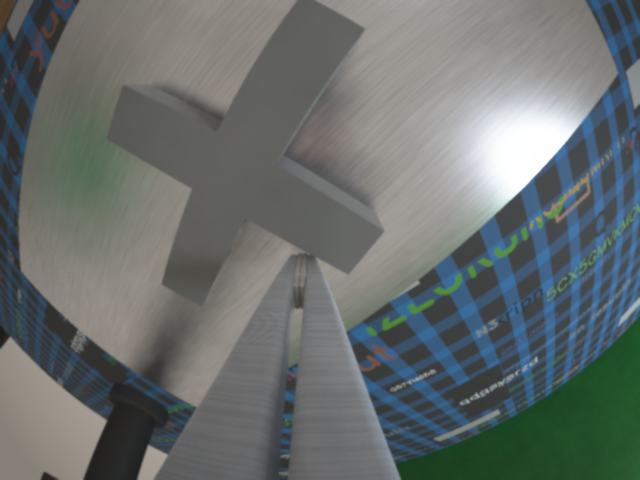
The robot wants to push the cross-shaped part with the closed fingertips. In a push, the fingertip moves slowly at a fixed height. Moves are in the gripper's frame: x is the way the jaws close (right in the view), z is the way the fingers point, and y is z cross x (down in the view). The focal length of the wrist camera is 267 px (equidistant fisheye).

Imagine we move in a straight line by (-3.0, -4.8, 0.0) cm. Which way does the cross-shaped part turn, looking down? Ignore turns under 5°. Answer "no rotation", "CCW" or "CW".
no rotation

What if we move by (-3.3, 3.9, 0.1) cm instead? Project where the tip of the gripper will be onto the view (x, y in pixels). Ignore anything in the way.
(251, 317)

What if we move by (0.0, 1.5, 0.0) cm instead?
(304, 288)
